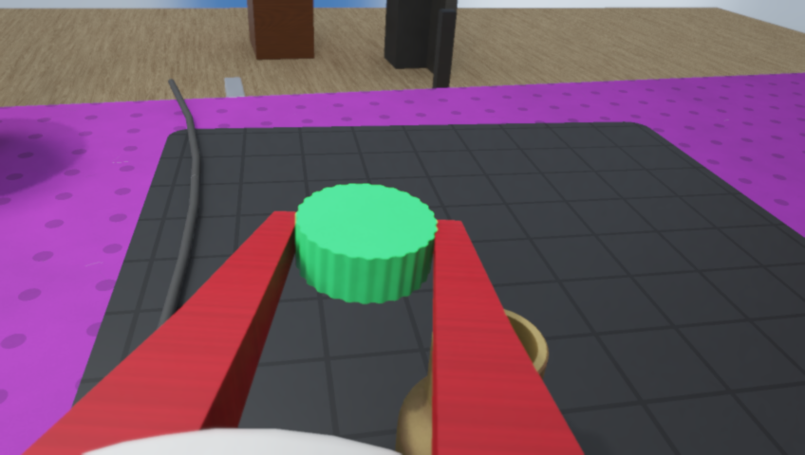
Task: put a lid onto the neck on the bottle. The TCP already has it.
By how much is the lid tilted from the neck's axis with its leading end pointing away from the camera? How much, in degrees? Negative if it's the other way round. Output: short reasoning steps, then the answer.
If it were straight, the lid would be seen about 55° from end-on
It's seen about 54° from end-on
Its top leans 55 - 54 = 1° toward the camera, so its leading end points away from the camera
=> 1

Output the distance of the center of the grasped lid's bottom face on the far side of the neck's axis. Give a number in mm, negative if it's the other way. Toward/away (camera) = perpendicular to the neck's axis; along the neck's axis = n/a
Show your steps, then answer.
Leading end at x=363, y=260, neck at x=490, y=341
Gap along the axis ≈ 12.0 mm
Pushed straight on, it lands at x=362, y=294
Its miss has a component of 33.0 px away from the camera
Scale that way ≈ 2.33 px/mm
Offset = 33.0 / 2.33 = 14.2 mm
=> 14.2

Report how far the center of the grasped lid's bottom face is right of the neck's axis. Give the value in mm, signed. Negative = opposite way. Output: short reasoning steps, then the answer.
Leading end at x=363, y=260, neck at x=490, y=341
Gap along the axis ≈ 12.0 mm
Pushed straight on, it lands at x=362, y=294
Its miss has a component of 131.2 px left
Scale that way ≈ 3.61 px/mm
Offset = 131.2 / 3.61 = 36.3 mm
=> -36.3

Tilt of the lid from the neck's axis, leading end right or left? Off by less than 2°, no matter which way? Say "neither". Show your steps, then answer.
Leading end at x=363, y=260
10 mm back along its center line: x=366, y=230
If it were straight, that would be at x=364, y=229
The difference has a component of 1.7 px right
At about 3.69 px/mm, that's 1.7 / 3.69 = 0.5 mm
Its top leans asin(0.5 / 10) = 3° that way, so its leading end points left
=> left
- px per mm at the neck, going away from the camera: 2.6
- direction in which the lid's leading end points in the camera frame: [-0.10, 0.84, 0.54]
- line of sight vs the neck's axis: 49°
